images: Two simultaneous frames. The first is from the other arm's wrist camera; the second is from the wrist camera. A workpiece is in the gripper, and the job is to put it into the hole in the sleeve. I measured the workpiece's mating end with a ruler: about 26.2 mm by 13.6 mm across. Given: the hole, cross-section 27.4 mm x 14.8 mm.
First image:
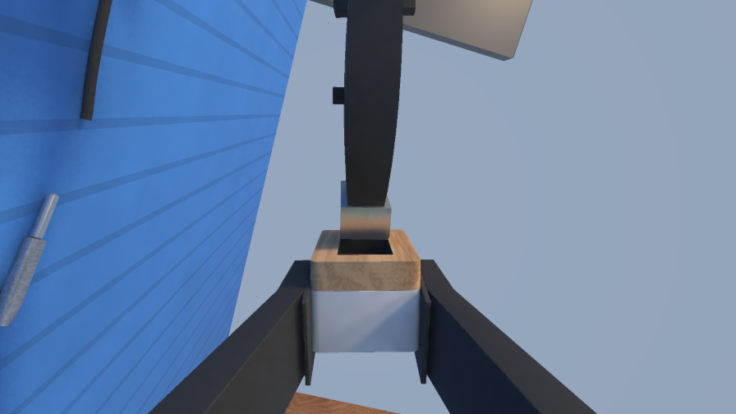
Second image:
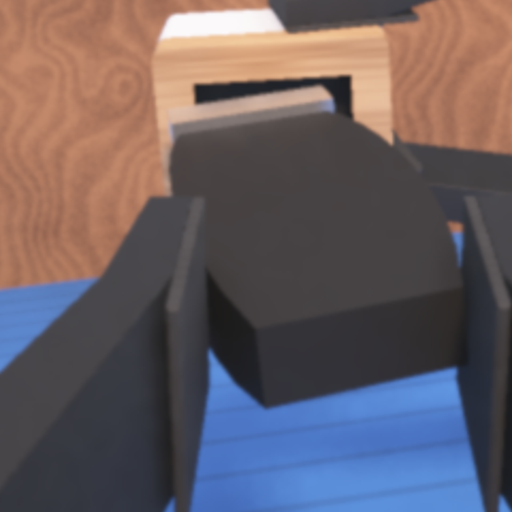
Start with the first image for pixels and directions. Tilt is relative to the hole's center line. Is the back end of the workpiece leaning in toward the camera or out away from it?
toward
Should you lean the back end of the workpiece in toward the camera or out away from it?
away
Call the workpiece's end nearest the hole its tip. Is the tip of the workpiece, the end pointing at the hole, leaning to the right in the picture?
No
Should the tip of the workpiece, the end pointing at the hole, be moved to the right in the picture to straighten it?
Yes
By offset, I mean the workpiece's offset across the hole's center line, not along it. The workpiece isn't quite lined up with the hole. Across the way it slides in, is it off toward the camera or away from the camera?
away
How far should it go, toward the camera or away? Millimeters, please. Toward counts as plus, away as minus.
+4.5 mm
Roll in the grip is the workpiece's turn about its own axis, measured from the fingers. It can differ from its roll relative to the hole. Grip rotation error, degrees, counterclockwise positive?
+6°
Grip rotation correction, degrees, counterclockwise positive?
-6°
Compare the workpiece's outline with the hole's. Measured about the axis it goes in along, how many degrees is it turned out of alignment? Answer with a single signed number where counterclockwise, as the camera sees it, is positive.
+2 degrees
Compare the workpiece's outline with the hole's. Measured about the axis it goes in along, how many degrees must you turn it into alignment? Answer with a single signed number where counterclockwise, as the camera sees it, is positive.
-2 degrees
